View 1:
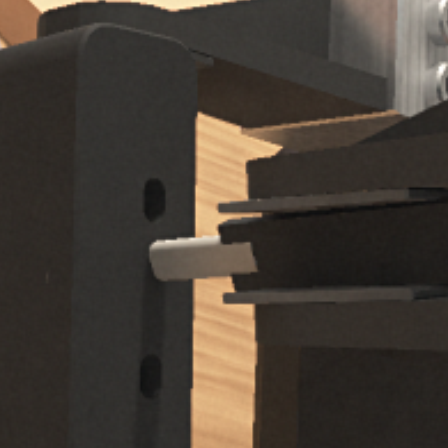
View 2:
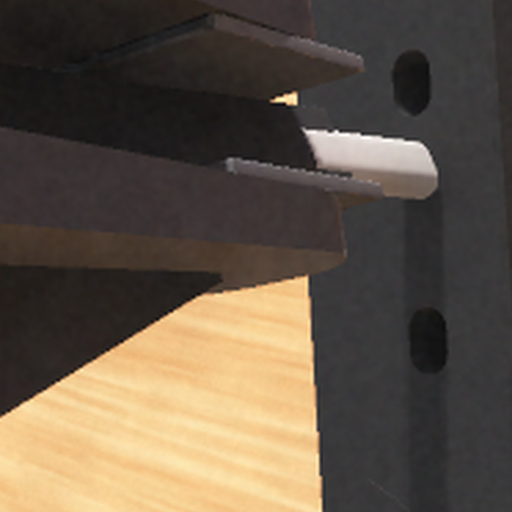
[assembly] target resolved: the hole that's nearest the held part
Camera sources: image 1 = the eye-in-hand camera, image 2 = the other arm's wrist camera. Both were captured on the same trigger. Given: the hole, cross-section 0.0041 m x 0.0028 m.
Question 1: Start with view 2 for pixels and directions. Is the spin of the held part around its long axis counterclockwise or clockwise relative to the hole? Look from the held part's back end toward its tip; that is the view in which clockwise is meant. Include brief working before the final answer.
Across its tip, its midline runs from [409, 145] to [430, 196]
Matched to the hole, that would run from [418, 141] to [421, 199]
So it's rolled about 23° counterclockwise
Answer: counterclockwise
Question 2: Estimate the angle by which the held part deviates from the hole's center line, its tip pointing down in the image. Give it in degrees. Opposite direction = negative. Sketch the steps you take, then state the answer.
Tip at [419, 170]
30 mm back along its center line: [41, 129]
If it were straight, that would be at [45, 142]
The difference has a component of 11.5 px up in the image
At about 20.85 px/mm, that's 11.5 / 20.85 = 0.6 mm
Its back end leans asin(0.6 / 30) = 1° that way, so its tip points down in the image
Answer: 1
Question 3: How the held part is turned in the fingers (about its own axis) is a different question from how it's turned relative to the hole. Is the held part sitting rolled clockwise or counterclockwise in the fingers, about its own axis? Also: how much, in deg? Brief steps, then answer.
Across its tip, its midline runs from [409, 145] to [430, 196]
Square in the fingers, that would run from [415, 142] to [423, 199]
So it's rolled about 17° counterclockwise
Answer: counterclockwise, 17°
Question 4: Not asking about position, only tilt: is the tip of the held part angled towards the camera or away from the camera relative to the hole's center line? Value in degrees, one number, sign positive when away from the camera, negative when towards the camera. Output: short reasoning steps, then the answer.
If it were straight, the held part would be seen about 36° from end-on
It's seen about 37° from end-on
Its back end leans 37 - 36 = 1° away from the camera, so its tip points towards the camera
Answer: -1
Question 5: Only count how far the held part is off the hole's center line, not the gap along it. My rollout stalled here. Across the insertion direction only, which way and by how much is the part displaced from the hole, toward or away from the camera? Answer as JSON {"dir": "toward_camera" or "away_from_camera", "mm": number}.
{"dir": "toward_camera", "mm": 1.8}
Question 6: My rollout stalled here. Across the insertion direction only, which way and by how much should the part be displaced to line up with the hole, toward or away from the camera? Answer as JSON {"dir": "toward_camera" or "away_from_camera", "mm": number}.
{"dir": "away_from_camera", "mm": 1.8}
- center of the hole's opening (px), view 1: [154, 200]
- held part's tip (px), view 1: [159, 261]
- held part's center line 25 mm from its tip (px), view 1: [414, 242]
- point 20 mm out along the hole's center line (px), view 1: [349, 181]
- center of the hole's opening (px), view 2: [411, 83]
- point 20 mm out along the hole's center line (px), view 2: [183, 51]
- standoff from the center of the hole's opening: 0.3 mm
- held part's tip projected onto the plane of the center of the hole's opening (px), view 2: [423, 170]
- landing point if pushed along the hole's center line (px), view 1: [156, 261]
